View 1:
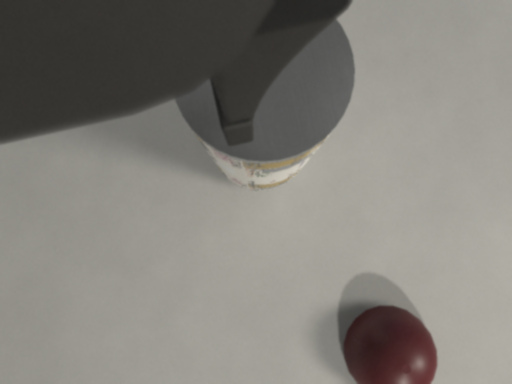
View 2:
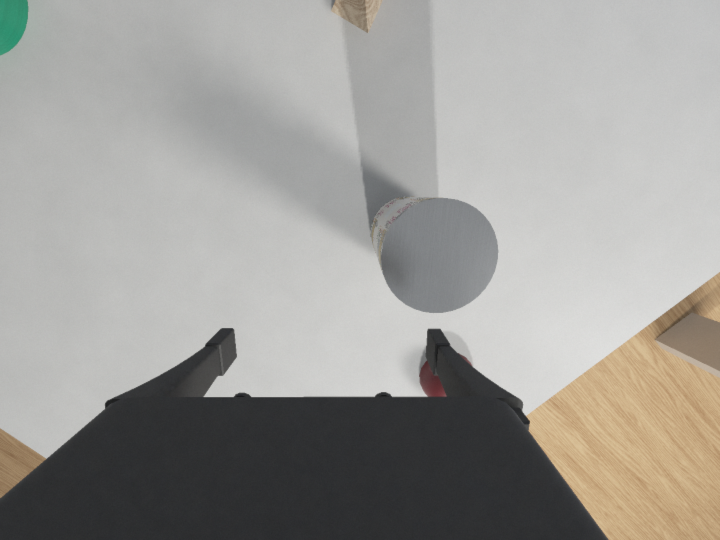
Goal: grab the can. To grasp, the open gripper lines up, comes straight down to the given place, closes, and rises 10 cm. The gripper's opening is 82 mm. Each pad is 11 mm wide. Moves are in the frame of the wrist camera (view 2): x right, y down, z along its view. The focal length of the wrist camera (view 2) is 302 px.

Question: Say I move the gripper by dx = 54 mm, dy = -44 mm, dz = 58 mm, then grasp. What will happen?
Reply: It's held firmly, and lifts cleanly.
